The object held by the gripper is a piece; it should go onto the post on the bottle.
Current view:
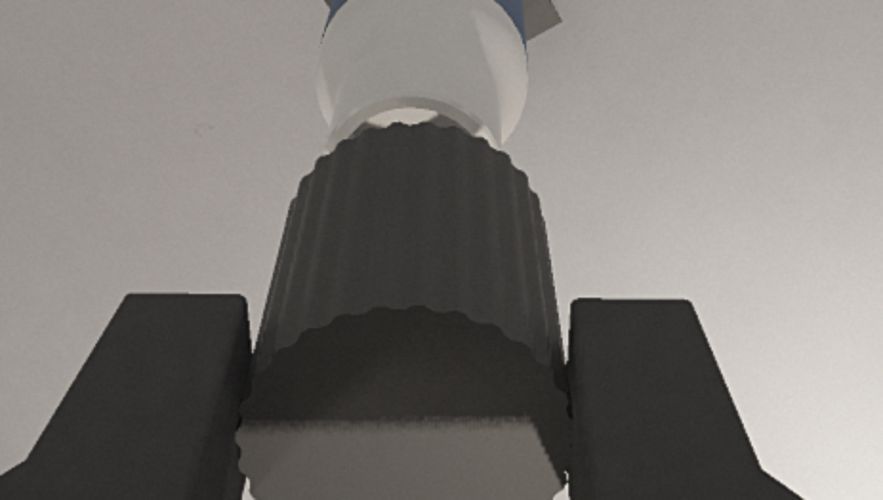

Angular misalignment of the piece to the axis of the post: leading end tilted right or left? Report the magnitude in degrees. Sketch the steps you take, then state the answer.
Leading end at (416, 237)
20 mm back along its center line: (410, 365)
If it were straight, that would be at (403, 375)
The difference has a component of 5.3 px right
At about 12.16 px/mm, that's 5.3 / 12.16 = 0.4 mm
Its rear end leans asin(0.4 / 20) = 1° that way, so its leading end points left
So: 1° left

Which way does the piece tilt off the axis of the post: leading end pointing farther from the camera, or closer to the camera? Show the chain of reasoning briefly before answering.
If it were straight, the piece would be seen about 34° from end-on
It's seen about 31° from end-on
Its rear end leans 34 - 31 = 3° closer to the camera, so its leading end points farther from the camera
So: farther

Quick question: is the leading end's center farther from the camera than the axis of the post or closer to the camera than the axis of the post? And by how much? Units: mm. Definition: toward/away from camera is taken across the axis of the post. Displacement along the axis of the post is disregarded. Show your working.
Leading end at (416, 237), post at (412, 173)
Gap along the axis ≈ 17.5 mm
Pushed straight on, it lands at (424, 147)
Its miss has a component of 26.8 px closer to the camera
Scale that way ≈ 7.71 px/mm
Offset = 26.8 / 7.71 = 3.5 mm
So: 3.5 mm closer

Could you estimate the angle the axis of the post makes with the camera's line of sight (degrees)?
31

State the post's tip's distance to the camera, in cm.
13.2 cm
